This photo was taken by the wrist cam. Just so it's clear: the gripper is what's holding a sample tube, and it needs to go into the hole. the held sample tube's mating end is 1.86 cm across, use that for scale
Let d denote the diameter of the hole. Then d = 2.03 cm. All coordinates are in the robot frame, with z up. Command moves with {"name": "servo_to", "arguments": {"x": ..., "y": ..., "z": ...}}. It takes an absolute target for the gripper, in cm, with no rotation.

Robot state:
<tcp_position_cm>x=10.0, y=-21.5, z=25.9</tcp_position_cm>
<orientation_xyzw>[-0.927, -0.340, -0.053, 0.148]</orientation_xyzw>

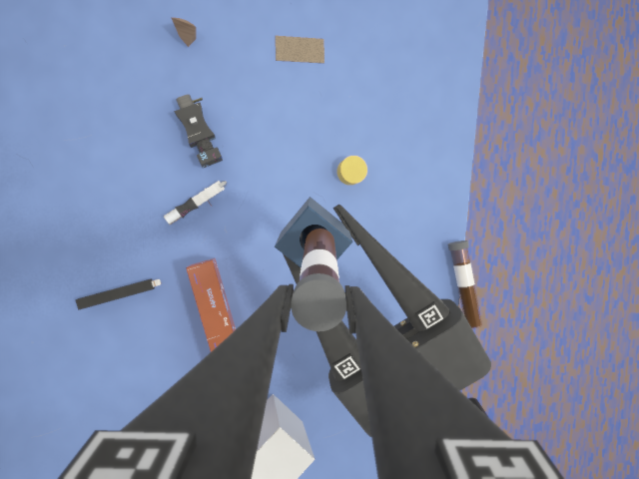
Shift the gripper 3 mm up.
{"name": "servo_to", "arguments": {"x": 10.0, "y": -21.5, "z": 26.2}}
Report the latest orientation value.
[-0.927, -0.340, -0.053, 0.148]
